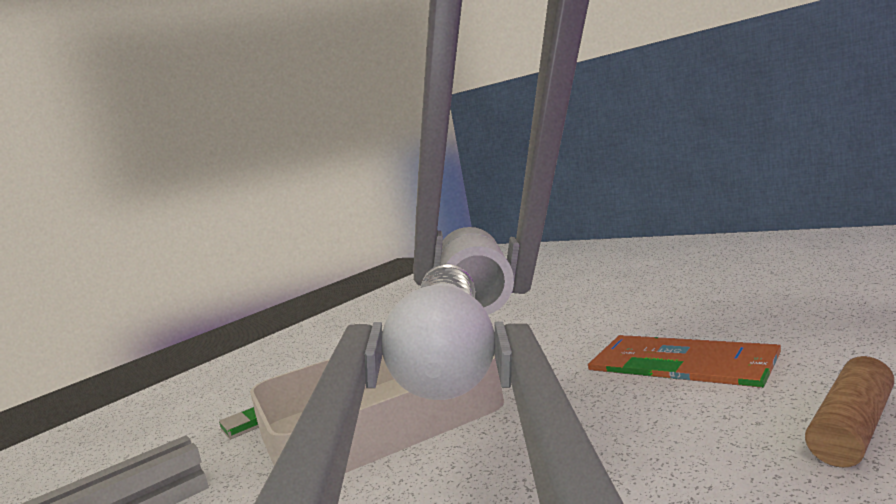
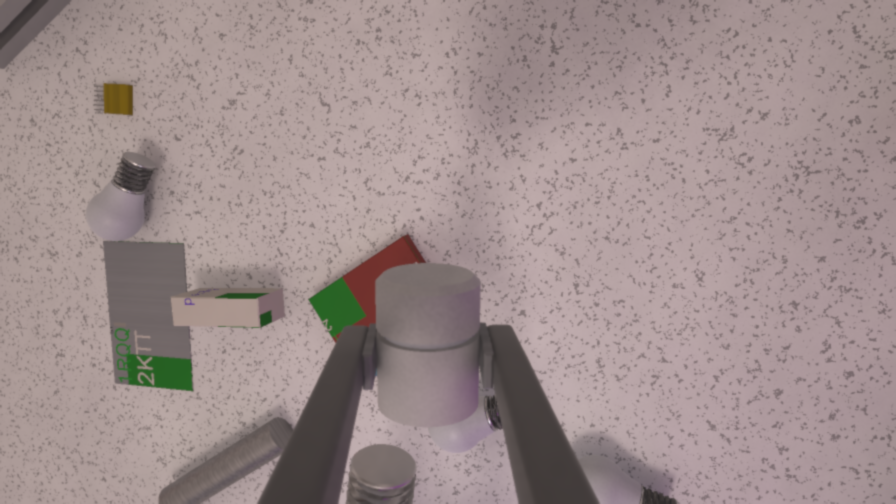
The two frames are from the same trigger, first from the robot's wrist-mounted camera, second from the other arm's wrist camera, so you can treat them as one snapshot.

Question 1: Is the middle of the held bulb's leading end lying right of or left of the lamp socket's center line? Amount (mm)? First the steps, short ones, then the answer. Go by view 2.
Leading end at [383, 463], lamp socket at [428, 401]
Gap along the axis ≈ 15.5 mm
Pushed straight in, it lands at [382, 405]
Its miss has a component of 45.3 px left
Scale that way ≈ 4.13 px/mm
Offset = 45.3 / 4.13 = 11.0 mm
Answer: left, 11.0 mm

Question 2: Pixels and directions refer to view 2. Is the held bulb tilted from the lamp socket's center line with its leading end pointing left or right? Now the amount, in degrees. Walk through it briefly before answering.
Leading end at [383, 463]
10 mm back along its center line: [380, 496]
If it were straight, that would be at [384, 499]
The difference has a component of 4.7 px left
At about 4.01 px/mm, that's 4.7 / 4.01 = 1.2 mm
Its rear end leans asin(1.2 / 10) = 7° that way, so its leading end points right
Answer: right, 7 degrees

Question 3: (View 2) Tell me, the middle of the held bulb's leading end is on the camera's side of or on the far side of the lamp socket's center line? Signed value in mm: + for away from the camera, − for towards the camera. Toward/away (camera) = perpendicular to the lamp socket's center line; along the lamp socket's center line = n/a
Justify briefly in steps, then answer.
View 2: leading end at [383, 463], lamp socket at [428, 401]
View 1: leading end at [448, 289], lamp socket at [477, 282]
Let g be the gap along the axis, d the offset away from view 2's camera, and s the offset to the right in view 2
s ≈ -11.0 mm
In view 2 it looks 14.6 mm out along the axis: 0.89 g - 0.45 d - 0.02 s = 14.6
In view 1 it looks -1.1 mm out along the axis: 0.31 g + 0.84 d + 0.45 s = -1.1
Solving: g = 15.6 mm, d = -1.2 mm
Answer: -1.2

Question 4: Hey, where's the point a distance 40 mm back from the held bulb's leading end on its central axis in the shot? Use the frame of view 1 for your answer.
[436, 351]

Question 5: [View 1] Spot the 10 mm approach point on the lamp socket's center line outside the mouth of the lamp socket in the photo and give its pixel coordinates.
[480, 291]

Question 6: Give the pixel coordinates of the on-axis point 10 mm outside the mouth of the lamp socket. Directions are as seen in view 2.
[428, 439]

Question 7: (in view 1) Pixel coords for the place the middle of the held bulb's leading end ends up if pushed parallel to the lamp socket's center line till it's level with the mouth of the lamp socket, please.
[445, 274]

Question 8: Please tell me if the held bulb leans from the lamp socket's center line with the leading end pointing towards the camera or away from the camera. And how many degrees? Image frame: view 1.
towards, 2 degrees

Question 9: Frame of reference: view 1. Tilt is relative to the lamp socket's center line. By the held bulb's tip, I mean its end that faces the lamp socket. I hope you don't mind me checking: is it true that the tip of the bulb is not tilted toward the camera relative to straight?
No
